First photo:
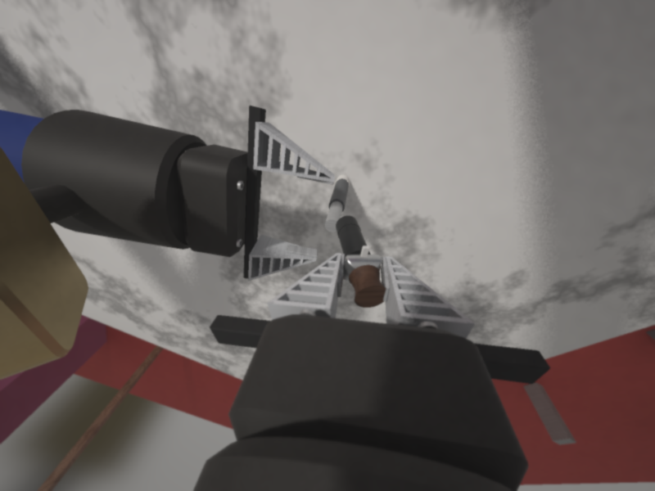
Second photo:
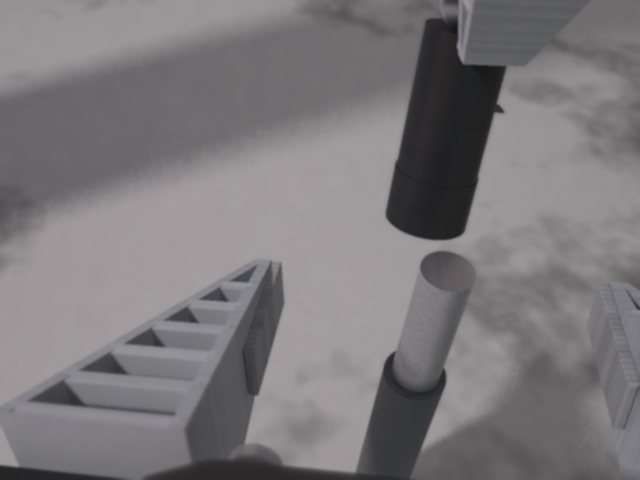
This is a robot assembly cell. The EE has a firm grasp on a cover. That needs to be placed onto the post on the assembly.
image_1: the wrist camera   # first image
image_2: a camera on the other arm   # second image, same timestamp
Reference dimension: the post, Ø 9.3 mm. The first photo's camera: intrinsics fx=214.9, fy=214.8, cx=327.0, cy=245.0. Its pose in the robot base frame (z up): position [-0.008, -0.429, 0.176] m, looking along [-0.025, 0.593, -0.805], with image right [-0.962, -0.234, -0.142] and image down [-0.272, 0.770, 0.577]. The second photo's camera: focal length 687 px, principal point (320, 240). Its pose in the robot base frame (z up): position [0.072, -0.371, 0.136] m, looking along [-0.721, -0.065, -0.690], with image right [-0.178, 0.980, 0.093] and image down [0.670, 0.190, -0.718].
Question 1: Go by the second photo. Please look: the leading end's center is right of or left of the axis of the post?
Left
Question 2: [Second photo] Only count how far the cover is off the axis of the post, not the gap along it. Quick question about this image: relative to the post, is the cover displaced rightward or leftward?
It's displaced leftward.
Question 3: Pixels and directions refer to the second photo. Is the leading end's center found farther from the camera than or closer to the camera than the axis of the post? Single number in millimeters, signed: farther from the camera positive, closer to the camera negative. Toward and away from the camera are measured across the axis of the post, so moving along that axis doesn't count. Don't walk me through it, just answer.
8
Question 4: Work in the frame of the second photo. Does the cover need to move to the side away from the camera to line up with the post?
No
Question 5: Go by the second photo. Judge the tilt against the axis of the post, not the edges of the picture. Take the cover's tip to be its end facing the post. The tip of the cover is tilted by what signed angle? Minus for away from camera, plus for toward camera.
+15°
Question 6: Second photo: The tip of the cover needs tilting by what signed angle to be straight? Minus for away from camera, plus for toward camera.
-15°
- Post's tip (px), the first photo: (331, 225)
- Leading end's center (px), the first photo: (346, 224)
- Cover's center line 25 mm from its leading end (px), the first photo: (355, 250)
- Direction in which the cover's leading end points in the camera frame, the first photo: [-0.12, -0.62, 0.77]
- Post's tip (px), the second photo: (448, 270)
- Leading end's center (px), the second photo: (424, 221)
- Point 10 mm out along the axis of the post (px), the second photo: (462, 226)
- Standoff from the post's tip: 2 mm
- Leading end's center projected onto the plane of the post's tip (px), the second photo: (422, 230)
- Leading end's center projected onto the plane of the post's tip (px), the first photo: (346, 223)
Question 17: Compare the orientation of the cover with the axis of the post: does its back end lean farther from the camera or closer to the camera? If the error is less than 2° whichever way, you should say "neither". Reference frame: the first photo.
neither
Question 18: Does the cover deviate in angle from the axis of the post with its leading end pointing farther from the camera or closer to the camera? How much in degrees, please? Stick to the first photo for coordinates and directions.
1° closer
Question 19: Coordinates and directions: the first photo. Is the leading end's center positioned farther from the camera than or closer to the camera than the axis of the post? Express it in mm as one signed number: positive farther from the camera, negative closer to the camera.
-4
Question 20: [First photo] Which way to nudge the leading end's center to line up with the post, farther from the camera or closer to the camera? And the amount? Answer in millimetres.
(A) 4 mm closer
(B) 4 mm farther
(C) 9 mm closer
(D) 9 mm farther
B
